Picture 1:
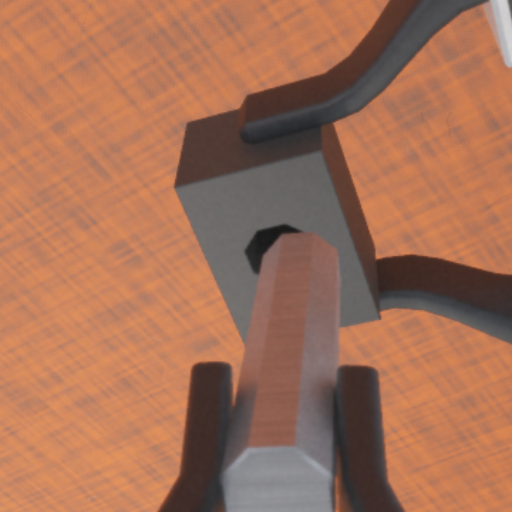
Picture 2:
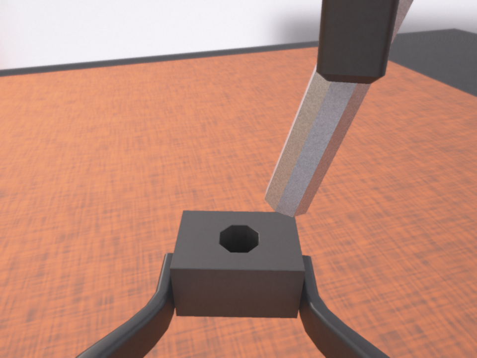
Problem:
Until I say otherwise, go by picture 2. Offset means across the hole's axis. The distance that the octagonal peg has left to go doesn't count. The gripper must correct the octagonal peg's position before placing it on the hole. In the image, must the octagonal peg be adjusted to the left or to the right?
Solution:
To the left
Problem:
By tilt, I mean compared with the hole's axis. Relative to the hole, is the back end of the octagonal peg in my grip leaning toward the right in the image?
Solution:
Yes
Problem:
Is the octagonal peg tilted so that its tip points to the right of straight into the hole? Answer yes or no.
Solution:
no
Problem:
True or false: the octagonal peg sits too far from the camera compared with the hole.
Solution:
False
